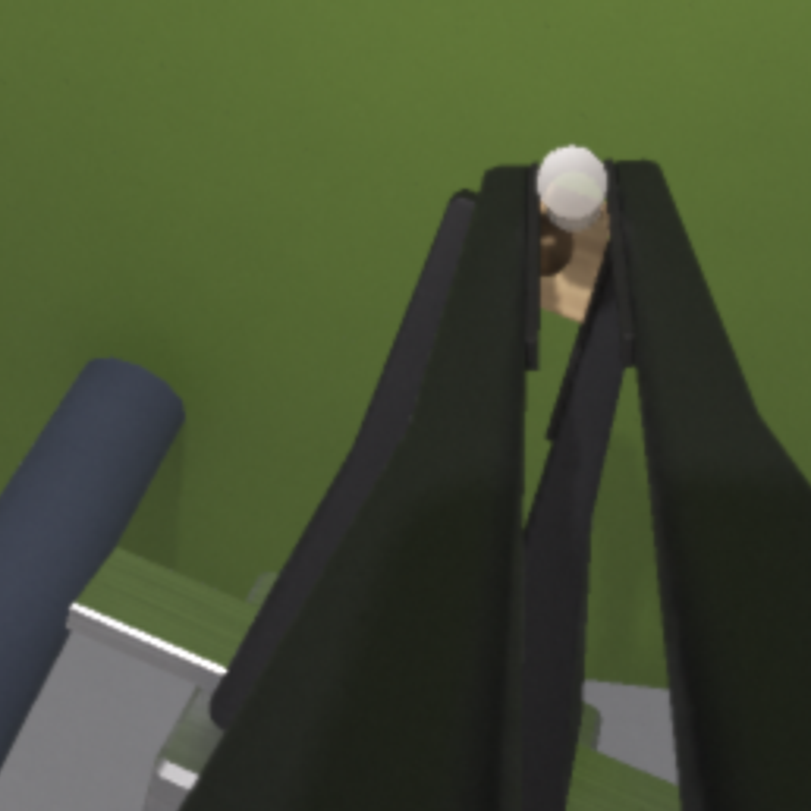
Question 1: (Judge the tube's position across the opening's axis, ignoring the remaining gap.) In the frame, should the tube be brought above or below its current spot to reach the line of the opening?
Below

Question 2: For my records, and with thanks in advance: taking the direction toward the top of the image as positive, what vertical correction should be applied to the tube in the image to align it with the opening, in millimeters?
-6.4 mm

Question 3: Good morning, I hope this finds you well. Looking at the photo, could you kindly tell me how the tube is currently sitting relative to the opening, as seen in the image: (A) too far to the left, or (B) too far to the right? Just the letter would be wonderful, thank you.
B

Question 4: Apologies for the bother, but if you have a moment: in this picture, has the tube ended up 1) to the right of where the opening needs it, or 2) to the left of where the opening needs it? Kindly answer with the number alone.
1

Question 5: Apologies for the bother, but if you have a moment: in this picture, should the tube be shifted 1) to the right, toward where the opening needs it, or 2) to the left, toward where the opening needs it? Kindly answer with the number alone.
2
